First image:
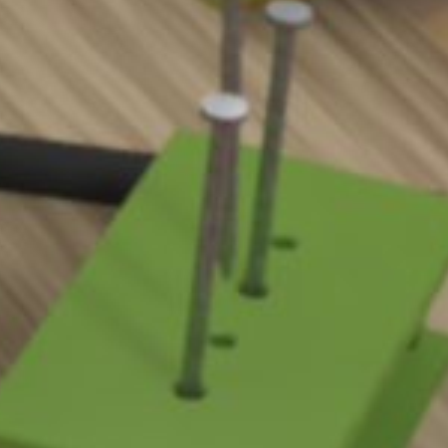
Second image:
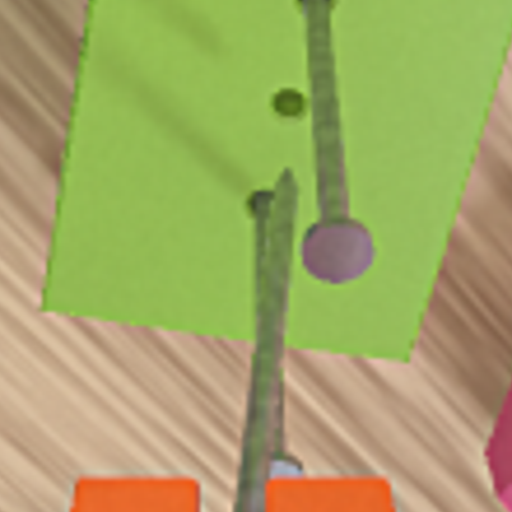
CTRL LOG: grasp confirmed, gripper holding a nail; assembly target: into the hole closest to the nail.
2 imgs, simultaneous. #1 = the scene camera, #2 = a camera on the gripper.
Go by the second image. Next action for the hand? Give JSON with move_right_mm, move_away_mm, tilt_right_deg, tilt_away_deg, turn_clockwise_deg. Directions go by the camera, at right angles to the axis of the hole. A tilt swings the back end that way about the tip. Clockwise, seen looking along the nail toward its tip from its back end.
{"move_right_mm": 0.3, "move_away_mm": -1.0, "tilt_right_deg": 5, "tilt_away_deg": 2, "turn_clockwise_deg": 0}
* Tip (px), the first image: (225, 282)
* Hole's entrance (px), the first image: (221, 338)
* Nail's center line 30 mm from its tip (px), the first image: (232, 14)
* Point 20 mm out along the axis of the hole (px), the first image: (243, 170)
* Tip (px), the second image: (288, 168)
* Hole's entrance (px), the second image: (289, 106)
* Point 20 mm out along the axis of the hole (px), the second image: (297, 256)
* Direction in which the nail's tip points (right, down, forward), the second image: [0.09, -0.43, 0.90]
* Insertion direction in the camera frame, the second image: [0.00, -0.46, 0.89]
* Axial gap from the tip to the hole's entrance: 7.4 mm
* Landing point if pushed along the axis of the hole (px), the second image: (285, 116)
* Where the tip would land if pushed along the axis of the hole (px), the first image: (217, 343)
